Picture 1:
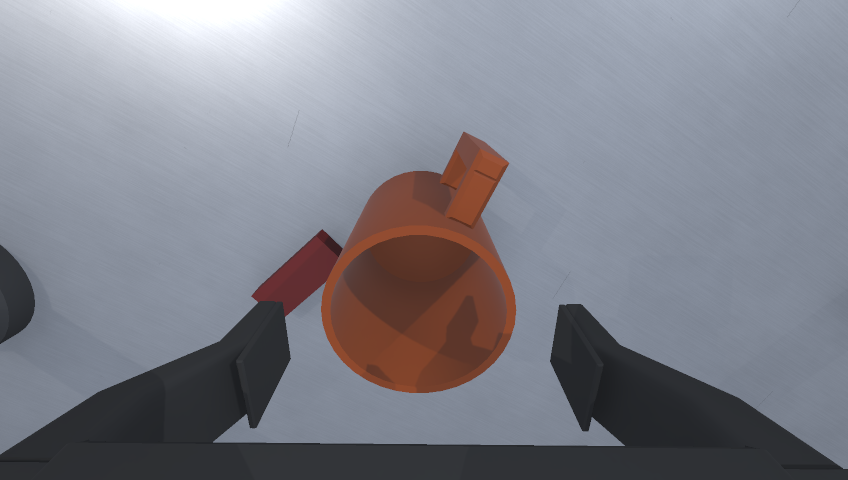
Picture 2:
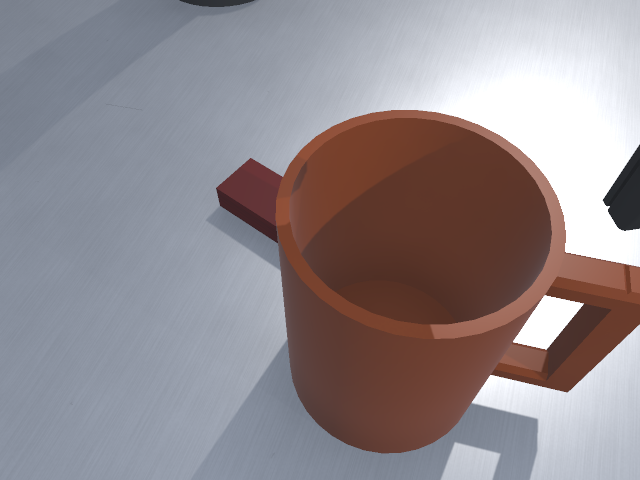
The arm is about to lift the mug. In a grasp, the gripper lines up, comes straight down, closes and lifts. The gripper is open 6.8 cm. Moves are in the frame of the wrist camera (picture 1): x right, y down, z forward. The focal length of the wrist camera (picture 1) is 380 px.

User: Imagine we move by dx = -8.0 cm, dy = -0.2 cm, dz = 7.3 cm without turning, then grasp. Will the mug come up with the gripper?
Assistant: No.

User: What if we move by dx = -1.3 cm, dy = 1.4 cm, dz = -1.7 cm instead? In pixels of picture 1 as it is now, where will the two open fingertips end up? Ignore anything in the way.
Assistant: (197, 419) and (522, 422)

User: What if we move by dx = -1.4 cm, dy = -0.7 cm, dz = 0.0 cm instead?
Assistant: (232, 303) and (498, 305)

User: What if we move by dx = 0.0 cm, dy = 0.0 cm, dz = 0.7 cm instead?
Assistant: (296, 322) and (545, 325)

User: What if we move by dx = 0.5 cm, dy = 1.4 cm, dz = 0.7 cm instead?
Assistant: (313, 377) and (563, 379)
